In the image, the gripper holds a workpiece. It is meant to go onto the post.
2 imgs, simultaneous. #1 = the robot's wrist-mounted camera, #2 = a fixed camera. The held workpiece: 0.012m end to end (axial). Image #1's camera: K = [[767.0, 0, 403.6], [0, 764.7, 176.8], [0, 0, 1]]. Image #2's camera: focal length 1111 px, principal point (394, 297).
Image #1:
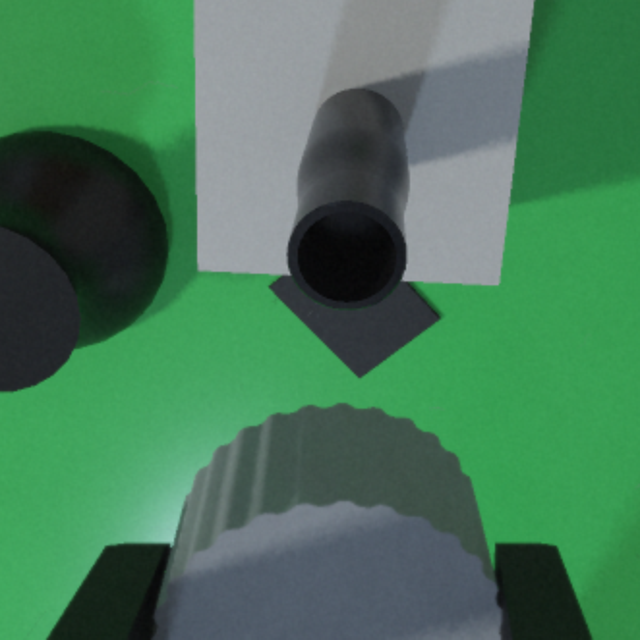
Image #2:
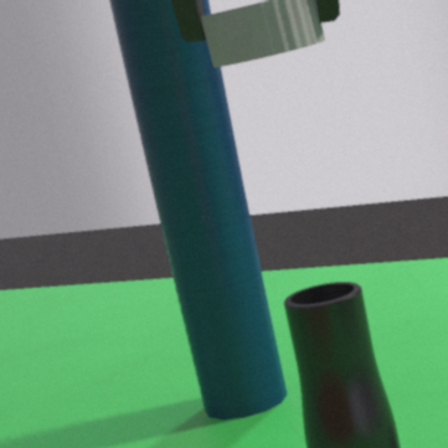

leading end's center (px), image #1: (331, 529)
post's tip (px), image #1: (347, 258)
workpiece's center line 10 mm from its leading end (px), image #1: (331, 626)
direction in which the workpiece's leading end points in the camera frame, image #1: [-0.08, -0.32, 0.94]
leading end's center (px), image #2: (269, 53)
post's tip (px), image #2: (322, 293)
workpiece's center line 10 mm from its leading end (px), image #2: (258, 9)
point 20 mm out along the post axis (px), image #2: (306, 215)
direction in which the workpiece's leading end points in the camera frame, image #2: [0.22, 0.93, 0.28]
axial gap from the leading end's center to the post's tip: 58.8 mm
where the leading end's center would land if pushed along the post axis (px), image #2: (319, 294)
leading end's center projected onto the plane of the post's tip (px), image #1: (351, 256)
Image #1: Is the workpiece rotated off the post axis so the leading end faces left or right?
left
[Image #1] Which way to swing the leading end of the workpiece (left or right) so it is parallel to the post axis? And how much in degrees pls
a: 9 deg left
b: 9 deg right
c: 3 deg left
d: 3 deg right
d
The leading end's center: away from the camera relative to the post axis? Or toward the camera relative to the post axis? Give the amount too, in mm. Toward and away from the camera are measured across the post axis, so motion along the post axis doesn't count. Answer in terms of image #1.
toward, 0.3 mm
